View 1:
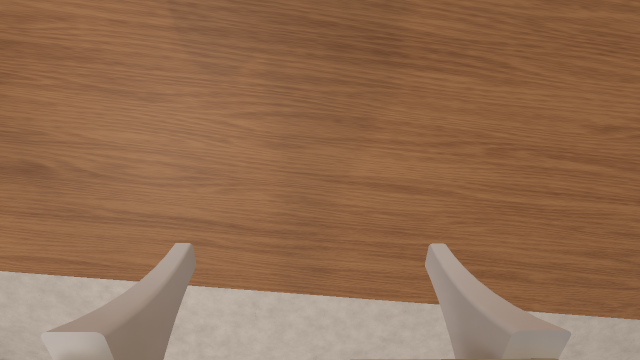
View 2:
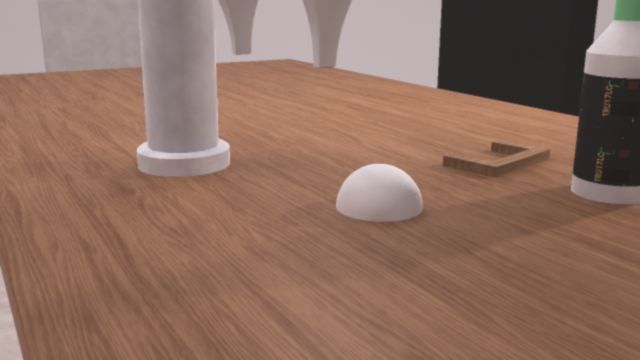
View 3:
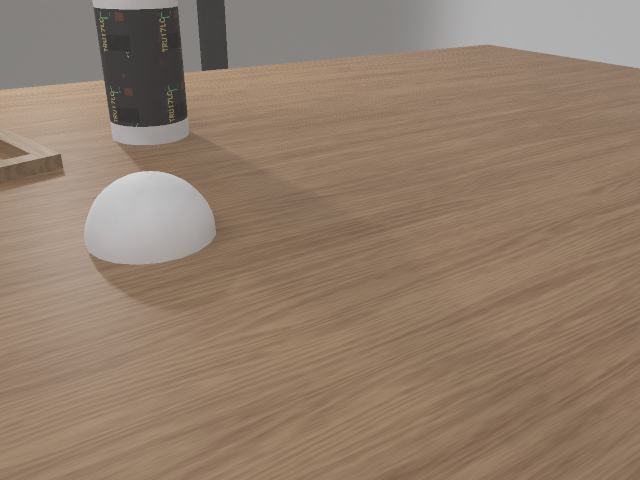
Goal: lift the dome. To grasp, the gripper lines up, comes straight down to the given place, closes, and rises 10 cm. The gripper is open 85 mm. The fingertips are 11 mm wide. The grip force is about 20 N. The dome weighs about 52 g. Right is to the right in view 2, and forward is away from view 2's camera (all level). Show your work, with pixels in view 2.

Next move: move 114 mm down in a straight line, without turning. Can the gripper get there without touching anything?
Path of the gripper's tip: (279, 60) to (282, 241)
Height above the table: 128 mm to 14 mm
Nothing is in the way.
Answer: Yes.
